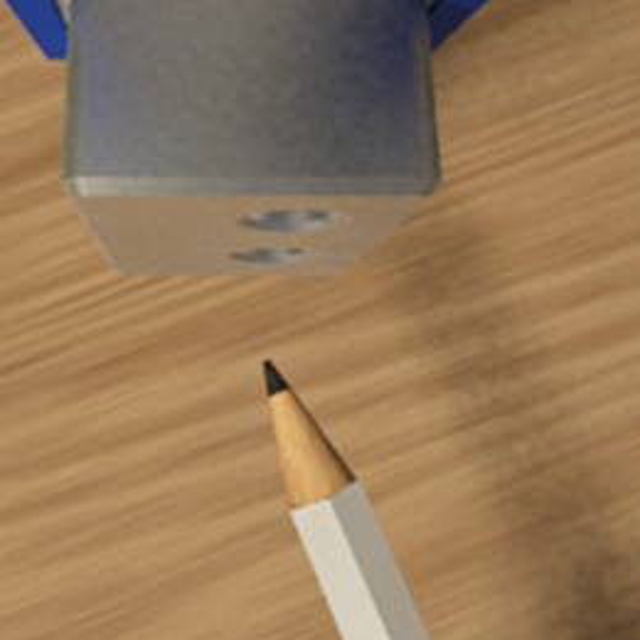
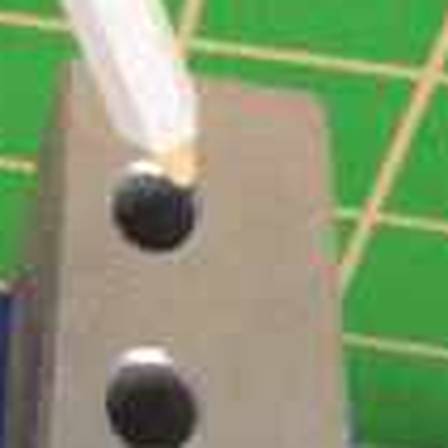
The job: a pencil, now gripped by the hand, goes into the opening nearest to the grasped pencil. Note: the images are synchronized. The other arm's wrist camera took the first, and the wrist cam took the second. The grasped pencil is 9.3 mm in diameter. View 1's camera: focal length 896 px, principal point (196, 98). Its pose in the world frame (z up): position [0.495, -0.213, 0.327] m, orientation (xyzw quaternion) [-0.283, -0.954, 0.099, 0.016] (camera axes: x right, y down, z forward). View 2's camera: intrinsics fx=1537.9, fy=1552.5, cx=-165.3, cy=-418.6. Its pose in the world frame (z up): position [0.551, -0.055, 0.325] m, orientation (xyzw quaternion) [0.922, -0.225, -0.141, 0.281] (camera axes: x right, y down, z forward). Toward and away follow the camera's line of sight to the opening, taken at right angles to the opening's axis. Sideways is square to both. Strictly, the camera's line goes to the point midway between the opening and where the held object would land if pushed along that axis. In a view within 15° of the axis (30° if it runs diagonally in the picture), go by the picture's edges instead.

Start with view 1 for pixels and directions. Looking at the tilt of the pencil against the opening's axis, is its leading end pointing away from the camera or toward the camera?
Toward

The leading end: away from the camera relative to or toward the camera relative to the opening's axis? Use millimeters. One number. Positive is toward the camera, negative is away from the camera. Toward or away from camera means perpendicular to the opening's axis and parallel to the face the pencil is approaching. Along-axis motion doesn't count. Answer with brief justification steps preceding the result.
View 1: leading end at (265, 360), opening at (275, 256)
View 2: leading end at (189, 193), opening at (154, 208)
Let g be the gap along the axis, d the offset away from view 1's camera, and s the offset to the right in view 1
s ≈ -1.5 mm
In view 1 it looks 11.6 mm out along the axis: 0.99 g + 0.15 d = 11.6
In view 2 it looks 3.1 mm out along the axis: 0.46 g + 0.82 d - 0.35 s = 3.1
Solving: g = 12.3 mm, d = -3.8 mm
Answer: 3.8

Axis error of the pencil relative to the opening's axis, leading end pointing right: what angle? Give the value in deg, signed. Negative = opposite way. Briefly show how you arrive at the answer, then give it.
Leading end at (265, 360)
20 mm back along its center line: (341, 537)
If it were straight, that would be at (270, 555)
The difference has a component of 72.4 px right
At about 9.37 px/mm, that's 72.4 / 9.37 = 7.7 mm
Its back end leans asin(7.7 / 20) = 23° that way, so its leading end points left
Answer: -23

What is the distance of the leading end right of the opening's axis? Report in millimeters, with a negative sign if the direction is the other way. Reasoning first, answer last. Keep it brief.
Leading end at (265, 360), opening at (275, 256)
Gap along the axis ≈ 12.4 mm
Pushed straight in, it lands at (263, 251)
Its miss has a component of 12.2 px left
Scale that way ≈ 8.37 px/mm
Offset = 12.2 / 8.37 = 1.5 mm
Answer: -1.5
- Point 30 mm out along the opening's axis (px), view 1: (283, 527)
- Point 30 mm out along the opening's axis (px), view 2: (204, 80)
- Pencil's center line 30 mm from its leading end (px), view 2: (123, 29)
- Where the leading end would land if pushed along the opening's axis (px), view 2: (169, 241)
